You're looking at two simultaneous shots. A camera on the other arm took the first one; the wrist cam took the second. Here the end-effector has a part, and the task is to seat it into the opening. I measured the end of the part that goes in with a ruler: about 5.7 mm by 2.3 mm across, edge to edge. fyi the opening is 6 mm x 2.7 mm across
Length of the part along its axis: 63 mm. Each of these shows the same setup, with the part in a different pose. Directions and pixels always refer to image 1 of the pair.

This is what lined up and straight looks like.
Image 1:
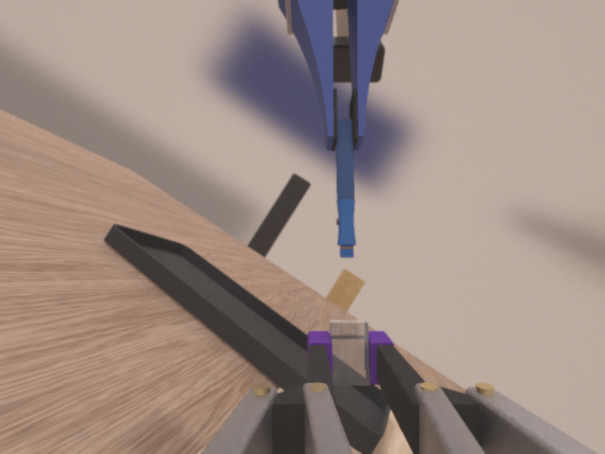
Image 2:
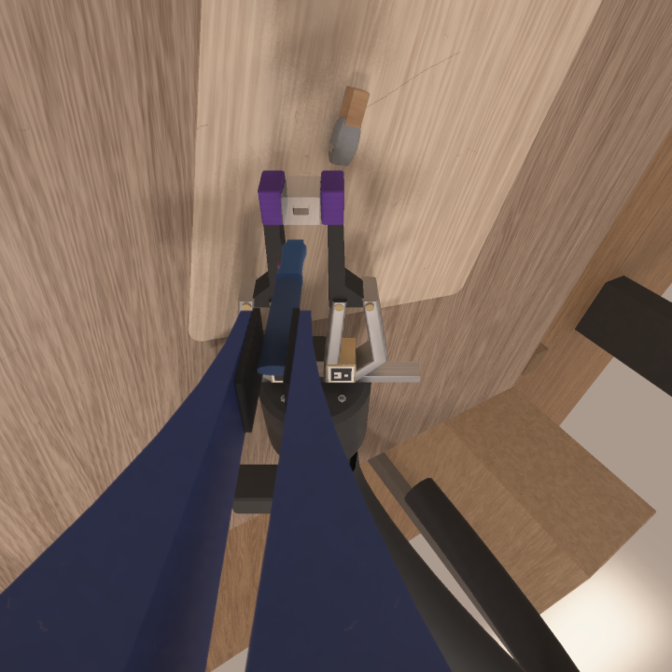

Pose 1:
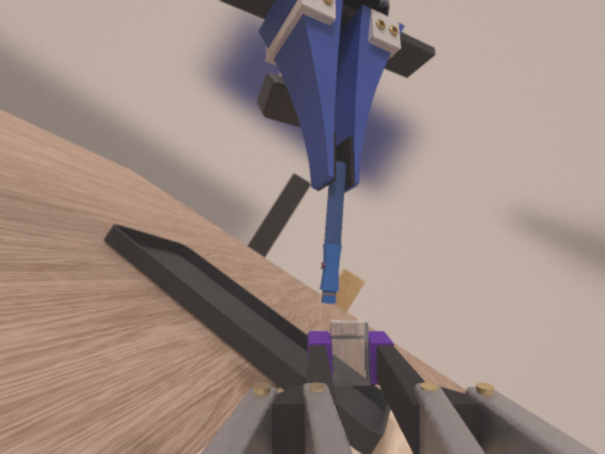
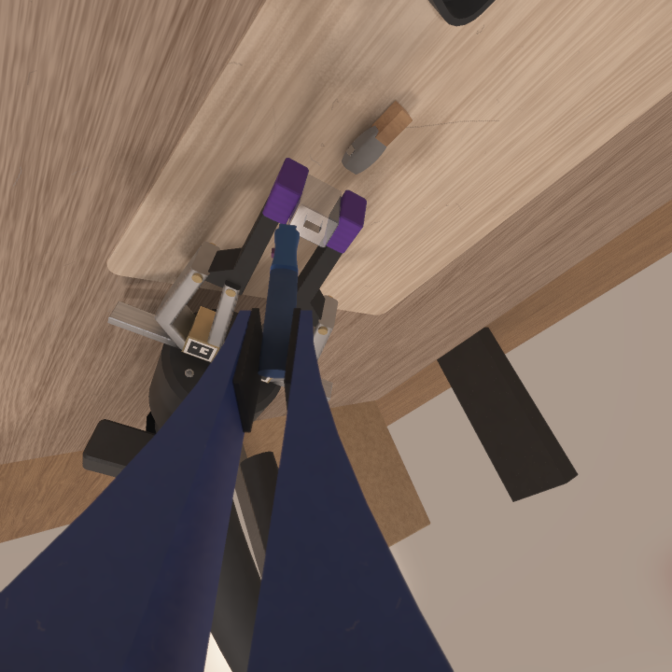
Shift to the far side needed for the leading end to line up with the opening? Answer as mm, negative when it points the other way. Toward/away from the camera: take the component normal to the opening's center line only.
1.0

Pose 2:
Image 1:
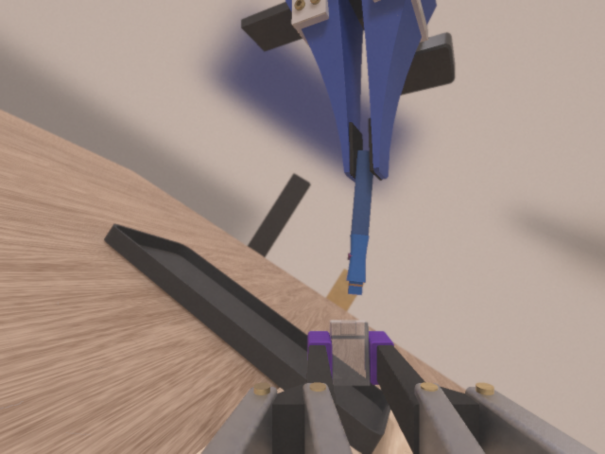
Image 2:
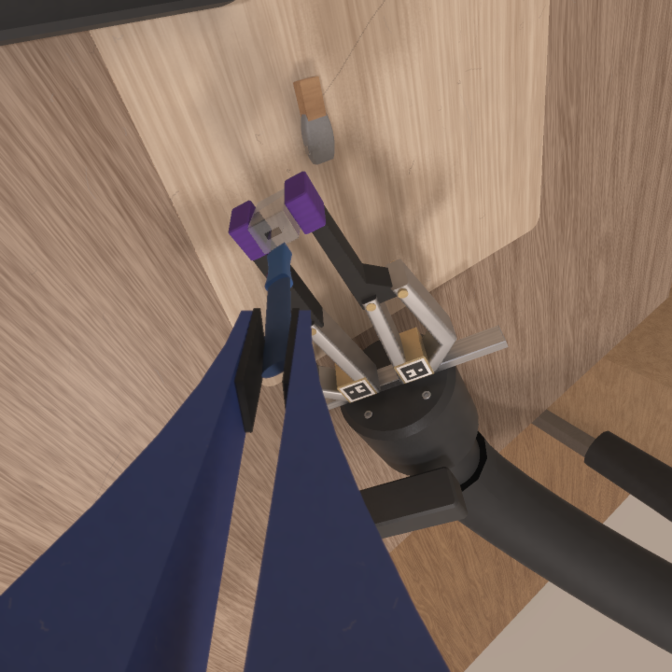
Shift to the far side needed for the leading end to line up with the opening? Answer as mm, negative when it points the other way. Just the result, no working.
1.7

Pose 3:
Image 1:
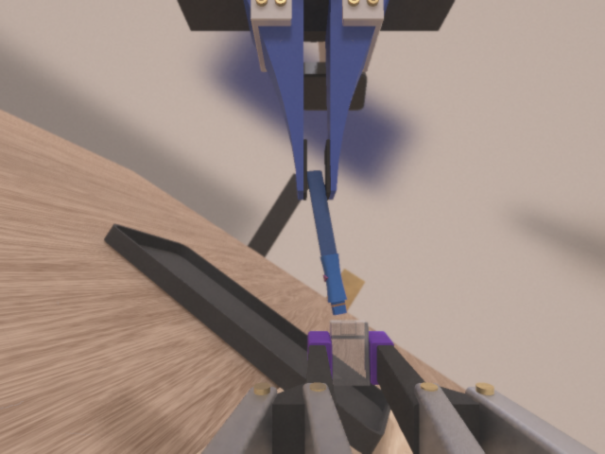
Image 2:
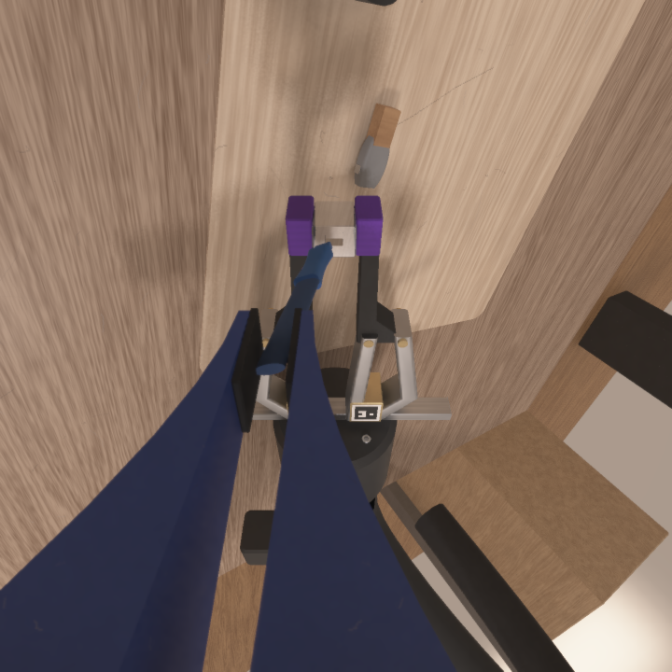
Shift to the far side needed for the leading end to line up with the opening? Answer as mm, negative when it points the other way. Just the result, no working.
0.7

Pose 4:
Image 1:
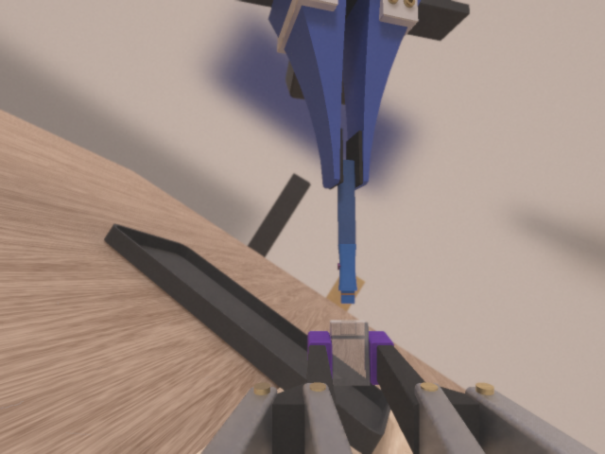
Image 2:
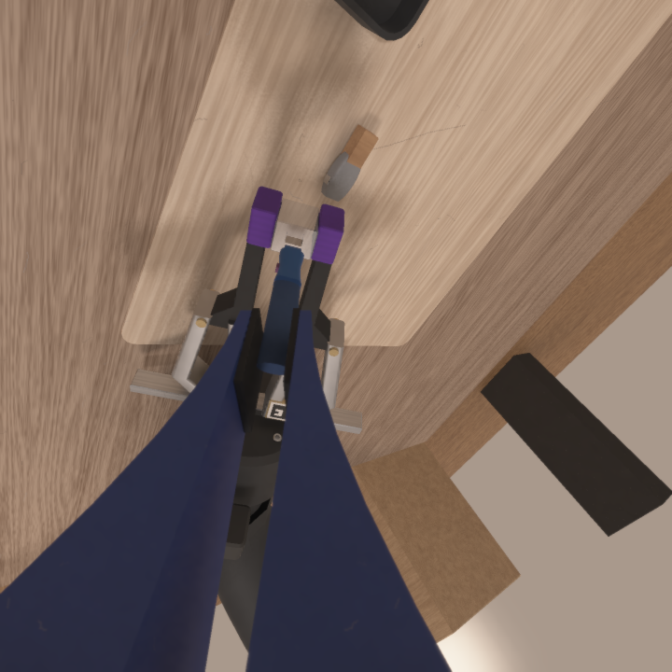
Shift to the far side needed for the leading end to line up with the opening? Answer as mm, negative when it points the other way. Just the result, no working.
0.0
